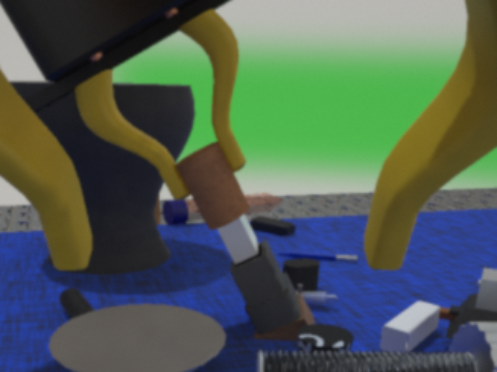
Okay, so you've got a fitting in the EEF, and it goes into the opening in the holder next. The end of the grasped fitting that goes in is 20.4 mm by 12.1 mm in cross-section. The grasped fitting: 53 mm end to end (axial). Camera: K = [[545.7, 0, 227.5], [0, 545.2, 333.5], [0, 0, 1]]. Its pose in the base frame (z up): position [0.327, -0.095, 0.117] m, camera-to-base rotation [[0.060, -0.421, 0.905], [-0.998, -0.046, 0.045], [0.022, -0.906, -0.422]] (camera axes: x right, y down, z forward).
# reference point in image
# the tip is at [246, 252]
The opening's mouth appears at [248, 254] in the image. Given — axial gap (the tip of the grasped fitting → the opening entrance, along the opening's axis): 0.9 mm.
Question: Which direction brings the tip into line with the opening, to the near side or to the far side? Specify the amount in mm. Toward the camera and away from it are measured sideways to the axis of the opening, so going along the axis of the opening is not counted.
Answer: Unclear from this view: probably between 9.0 mm to the near side and 4.0 mm to the far side. I'd look again from closer, or from another side.
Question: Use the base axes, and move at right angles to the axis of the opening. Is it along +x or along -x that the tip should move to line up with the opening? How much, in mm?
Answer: Can't tell exactly from this view: somewhere between 9.0 mm -x and 2.0 mm +x. I'd look again from closer, or from another side.
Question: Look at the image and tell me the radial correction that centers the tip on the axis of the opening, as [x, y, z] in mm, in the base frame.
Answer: [-1.7, -0.5, 0.3]
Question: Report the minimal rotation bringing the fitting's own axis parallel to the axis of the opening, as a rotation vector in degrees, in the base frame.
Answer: [0, 2, -1]
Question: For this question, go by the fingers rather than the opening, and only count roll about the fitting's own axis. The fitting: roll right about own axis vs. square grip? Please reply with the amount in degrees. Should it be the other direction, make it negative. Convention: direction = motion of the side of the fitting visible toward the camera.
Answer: -5
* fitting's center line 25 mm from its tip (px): [224, 208]
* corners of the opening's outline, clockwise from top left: [237, 254], [260, 243], [260, 255], [235, 266]
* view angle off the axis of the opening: 76°
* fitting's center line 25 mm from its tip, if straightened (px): [224, 207]
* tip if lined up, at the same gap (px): [247, 253]
